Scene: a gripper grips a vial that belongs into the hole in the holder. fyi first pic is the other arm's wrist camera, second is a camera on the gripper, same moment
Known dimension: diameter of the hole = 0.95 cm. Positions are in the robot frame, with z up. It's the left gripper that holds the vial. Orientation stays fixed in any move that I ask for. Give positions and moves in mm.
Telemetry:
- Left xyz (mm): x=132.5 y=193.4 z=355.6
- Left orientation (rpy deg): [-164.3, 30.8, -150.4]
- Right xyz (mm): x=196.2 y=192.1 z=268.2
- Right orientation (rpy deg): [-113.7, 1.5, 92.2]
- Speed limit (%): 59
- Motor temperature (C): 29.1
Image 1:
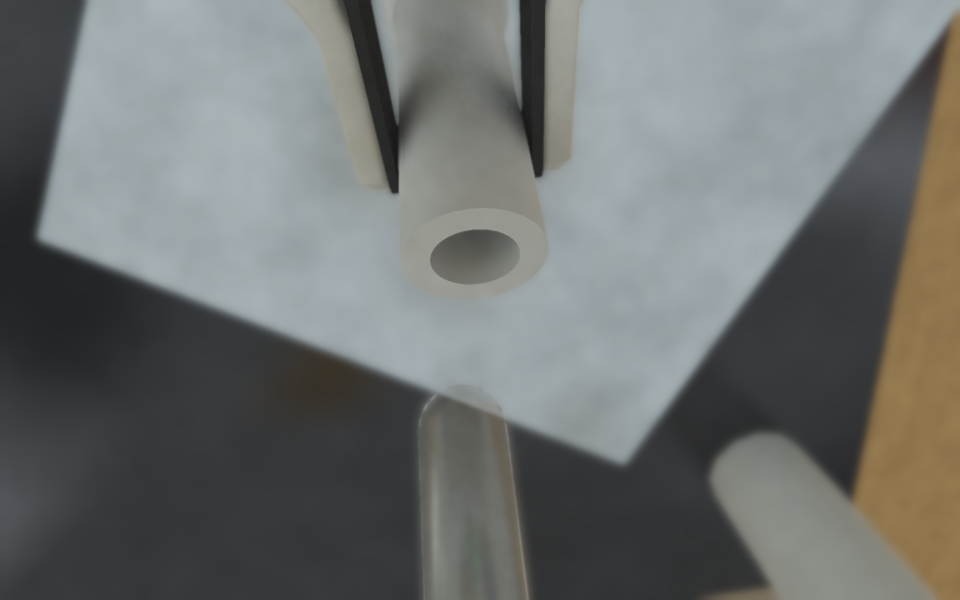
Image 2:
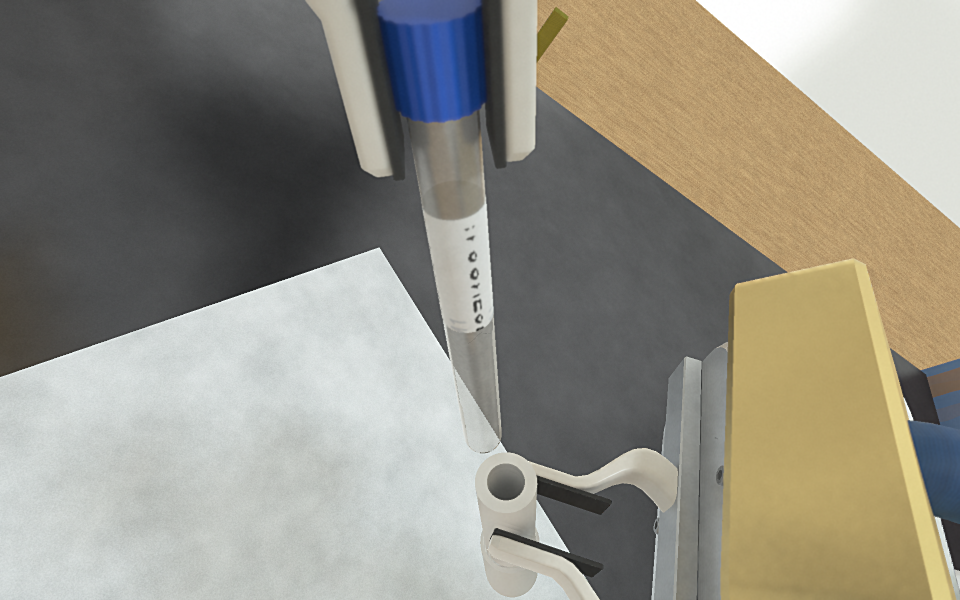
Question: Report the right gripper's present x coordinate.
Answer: 196.2
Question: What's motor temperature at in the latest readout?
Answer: 29.1 C
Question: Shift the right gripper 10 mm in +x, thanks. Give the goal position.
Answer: x=206.2 y=192.1 z=268.2
